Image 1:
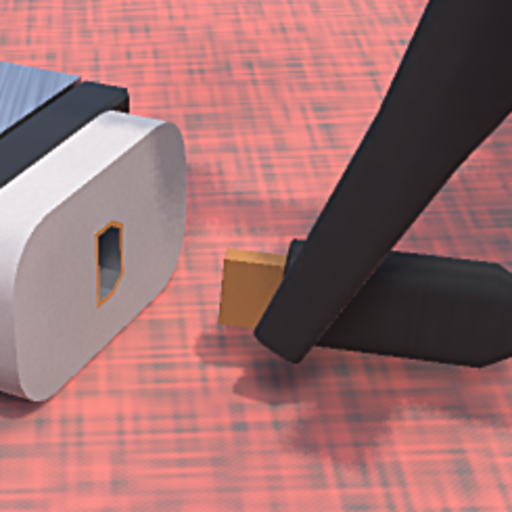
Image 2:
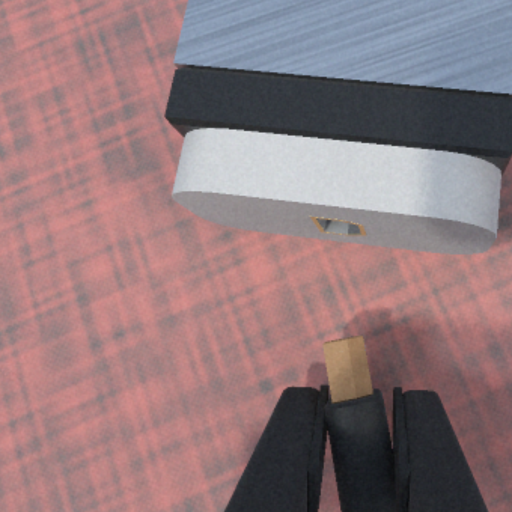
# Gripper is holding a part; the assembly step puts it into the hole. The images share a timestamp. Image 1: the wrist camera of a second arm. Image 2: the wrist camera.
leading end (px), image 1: (223, 282)
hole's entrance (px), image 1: (109, 260)
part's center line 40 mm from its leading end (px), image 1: (455, 311)
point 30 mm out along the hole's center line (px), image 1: (261, 298)
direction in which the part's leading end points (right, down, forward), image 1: [-0.97, -0.14, 0.19]
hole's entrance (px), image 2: (340, 227)
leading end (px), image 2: (343, 338)
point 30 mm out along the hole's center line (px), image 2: (317, 384)
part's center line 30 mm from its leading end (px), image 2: (372, 507)
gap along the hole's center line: 21.1 mm
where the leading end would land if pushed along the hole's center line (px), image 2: (358, 230)
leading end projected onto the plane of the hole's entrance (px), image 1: (119, 256)

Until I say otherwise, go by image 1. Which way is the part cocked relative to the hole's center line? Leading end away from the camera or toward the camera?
toward

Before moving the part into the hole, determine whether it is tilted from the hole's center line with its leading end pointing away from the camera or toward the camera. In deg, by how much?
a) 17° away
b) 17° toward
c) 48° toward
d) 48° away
b

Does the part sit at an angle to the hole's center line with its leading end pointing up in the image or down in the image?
down

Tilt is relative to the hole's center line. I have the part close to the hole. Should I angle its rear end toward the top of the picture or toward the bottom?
Bottom

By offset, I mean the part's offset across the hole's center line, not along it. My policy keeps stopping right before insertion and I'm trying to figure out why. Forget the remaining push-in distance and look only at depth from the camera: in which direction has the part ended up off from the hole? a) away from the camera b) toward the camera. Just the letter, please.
a

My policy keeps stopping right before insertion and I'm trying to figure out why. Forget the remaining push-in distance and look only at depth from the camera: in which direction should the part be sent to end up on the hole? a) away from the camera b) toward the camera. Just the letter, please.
b
